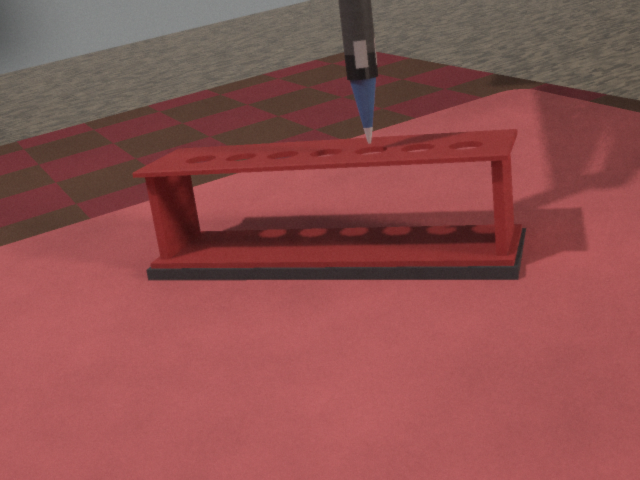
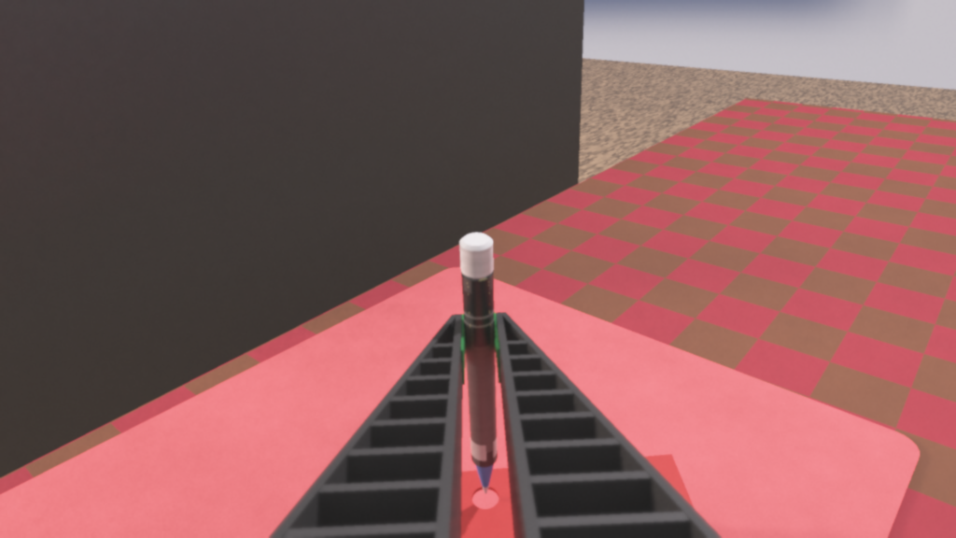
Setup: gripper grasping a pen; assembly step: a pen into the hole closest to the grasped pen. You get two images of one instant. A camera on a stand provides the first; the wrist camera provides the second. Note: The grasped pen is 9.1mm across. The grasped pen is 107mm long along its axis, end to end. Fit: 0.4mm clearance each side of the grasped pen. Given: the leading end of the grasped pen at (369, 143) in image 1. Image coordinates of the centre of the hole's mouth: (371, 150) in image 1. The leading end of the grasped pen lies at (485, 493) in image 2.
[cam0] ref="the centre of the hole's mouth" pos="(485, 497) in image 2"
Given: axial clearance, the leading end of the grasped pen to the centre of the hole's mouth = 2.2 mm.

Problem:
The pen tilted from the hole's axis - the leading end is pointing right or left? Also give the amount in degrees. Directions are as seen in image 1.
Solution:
0°

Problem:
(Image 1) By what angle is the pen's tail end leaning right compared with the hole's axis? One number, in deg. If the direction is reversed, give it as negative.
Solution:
0
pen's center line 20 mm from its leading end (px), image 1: (362, 75)
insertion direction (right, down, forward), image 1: [0.12, 0.94, 0.31]
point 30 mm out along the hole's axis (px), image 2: (483, 440)
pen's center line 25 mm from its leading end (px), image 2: (483, 445)
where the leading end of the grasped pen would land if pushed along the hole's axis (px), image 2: (485, 497)
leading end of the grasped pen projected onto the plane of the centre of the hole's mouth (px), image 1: (370, 150)

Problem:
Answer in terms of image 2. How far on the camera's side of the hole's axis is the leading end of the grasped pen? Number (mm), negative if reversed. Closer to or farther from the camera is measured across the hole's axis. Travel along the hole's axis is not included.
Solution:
-0.1
